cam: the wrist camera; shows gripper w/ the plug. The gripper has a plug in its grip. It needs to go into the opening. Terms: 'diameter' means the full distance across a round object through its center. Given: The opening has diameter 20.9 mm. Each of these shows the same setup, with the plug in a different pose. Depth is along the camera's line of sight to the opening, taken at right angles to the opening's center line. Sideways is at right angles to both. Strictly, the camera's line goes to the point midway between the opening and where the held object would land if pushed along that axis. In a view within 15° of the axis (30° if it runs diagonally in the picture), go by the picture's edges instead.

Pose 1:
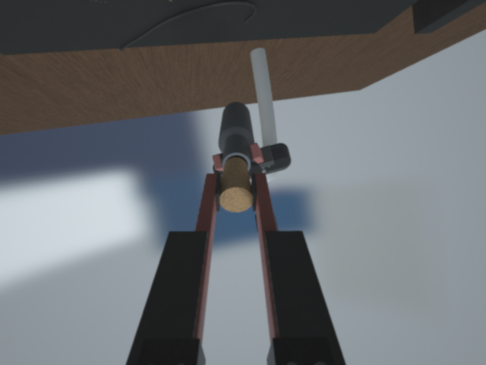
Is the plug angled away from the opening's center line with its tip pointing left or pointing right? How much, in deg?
1° left
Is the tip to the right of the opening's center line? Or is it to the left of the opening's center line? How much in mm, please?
0.8 mm left
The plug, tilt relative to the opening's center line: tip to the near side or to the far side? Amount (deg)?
2° to the near side
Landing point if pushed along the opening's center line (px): (235, 153)
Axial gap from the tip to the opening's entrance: 22.6 mm

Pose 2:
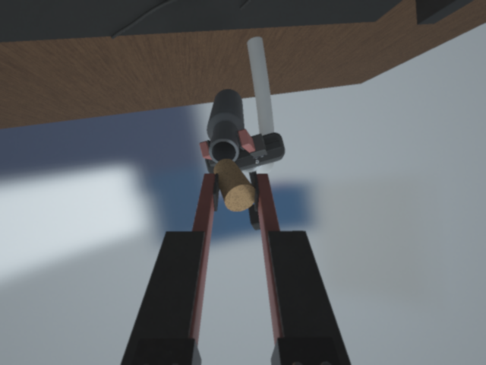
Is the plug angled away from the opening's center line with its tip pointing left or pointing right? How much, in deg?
18° left
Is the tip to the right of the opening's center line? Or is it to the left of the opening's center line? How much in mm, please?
2.2 mm right
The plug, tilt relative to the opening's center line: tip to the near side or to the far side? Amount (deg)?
4° to the far side
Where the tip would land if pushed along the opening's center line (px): (226, 154)
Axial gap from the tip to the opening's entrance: 23.1 mm

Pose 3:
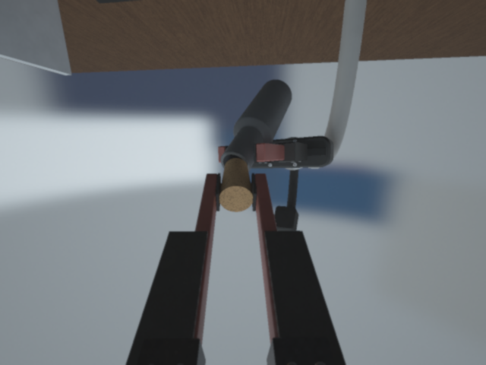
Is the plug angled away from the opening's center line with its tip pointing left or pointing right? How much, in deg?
15° left
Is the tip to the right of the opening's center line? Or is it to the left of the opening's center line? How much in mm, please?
2.3 mm right
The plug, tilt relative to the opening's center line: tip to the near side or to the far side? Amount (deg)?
19° to the far side
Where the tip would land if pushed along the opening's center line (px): (239, 163)
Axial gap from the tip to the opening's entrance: 6.2 mm

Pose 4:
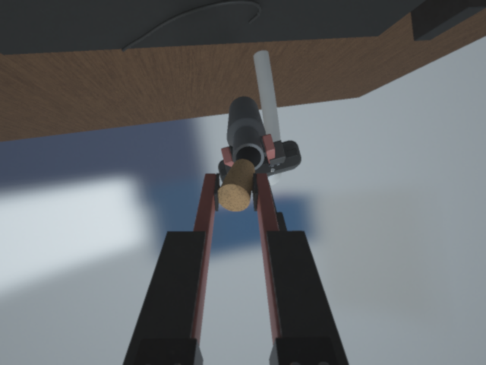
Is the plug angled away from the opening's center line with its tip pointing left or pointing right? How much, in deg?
11° right
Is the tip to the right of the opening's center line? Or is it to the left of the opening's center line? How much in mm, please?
4.8 mm left
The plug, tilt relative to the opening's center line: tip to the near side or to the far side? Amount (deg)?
2° to the far side
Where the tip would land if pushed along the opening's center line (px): (242, 162)
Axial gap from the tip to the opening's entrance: 11.1 mm

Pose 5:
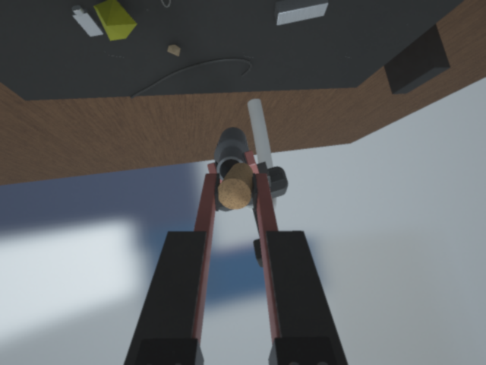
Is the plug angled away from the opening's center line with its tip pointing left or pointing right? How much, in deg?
9° right
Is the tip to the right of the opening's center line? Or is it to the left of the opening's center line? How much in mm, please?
8.7 mm right
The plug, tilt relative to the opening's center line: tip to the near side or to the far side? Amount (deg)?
1° to the near side
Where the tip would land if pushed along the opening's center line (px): (241, 165)
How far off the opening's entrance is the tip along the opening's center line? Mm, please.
Unclear at this size: roughly 9 to 29 mm. A closer look would settle it.

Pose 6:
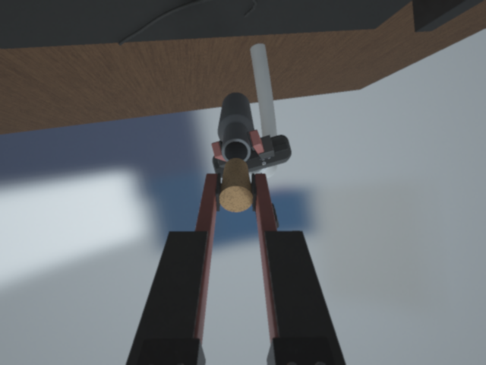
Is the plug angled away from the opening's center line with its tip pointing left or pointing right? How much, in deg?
0°
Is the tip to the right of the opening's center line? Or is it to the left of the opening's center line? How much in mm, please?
0.0 mm
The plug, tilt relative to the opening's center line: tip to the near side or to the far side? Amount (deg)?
0°
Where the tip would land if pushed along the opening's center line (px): (236, 152)
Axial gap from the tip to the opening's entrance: 26.5 mm

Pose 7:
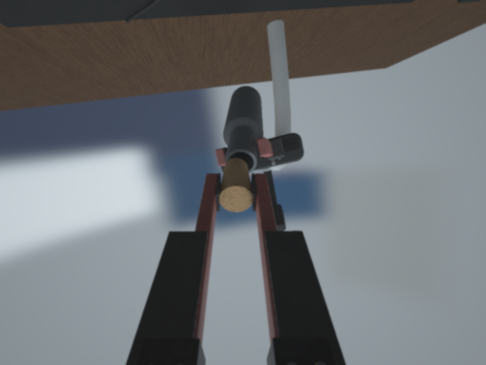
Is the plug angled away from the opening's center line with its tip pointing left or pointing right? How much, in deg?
3° left
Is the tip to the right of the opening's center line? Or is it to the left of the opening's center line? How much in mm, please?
3.4 mm left
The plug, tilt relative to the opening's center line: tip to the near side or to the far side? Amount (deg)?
5° to the far side
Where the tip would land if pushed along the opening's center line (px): (236, 162)
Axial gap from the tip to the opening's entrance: 7.5 mm

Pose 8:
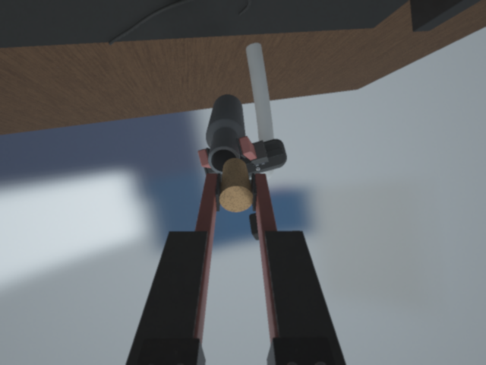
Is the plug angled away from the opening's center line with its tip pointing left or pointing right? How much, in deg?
1° left
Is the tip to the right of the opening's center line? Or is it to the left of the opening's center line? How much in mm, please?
8.7 mm right
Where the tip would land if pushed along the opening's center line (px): (234, 163)
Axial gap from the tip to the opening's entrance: 7.7 mm
